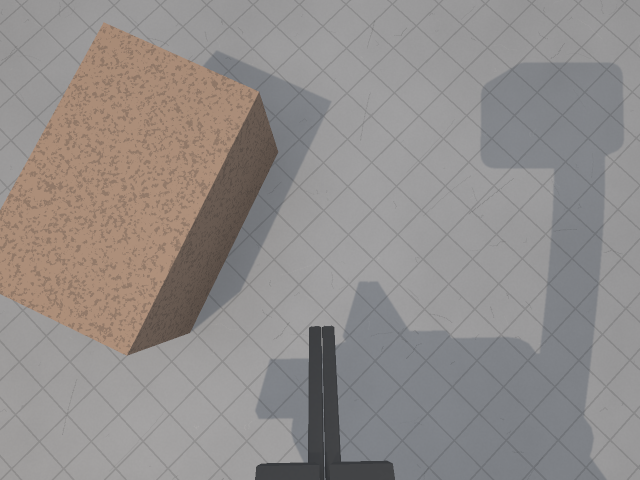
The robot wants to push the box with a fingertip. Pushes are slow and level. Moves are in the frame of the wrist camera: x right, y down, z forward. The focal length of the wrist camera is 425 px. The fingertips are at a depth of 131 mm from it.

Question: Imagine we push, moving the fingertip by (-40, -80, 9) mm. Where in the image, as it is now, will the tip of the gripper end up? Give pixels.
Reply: (199, 99)

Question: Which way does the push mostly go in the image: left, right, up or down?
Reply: up

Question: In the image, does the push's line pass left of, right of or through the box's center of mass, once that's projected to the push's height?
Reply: Right of it

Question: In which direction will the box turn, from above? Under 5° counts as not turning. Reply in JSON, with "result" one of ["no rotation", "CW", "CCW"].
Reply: {"result": "CCW"}
